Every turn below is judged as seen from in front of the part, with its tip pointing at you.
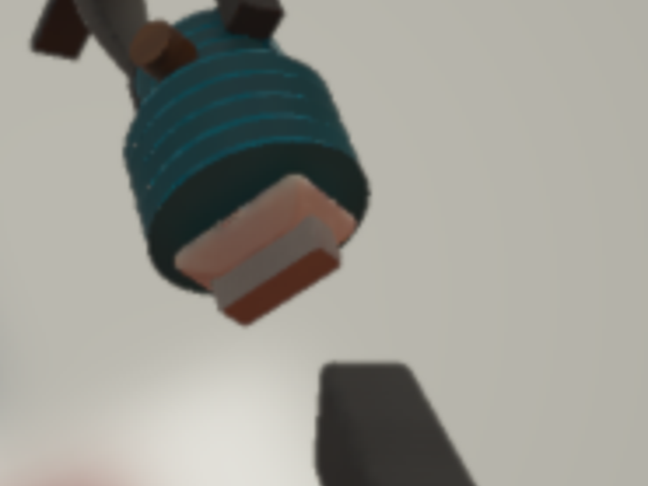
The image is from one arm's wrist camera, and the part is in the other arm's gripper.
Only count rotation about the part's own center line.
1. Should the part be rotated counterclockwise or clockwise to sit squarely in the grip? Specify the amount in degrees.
26.6 degrees counterclockwise
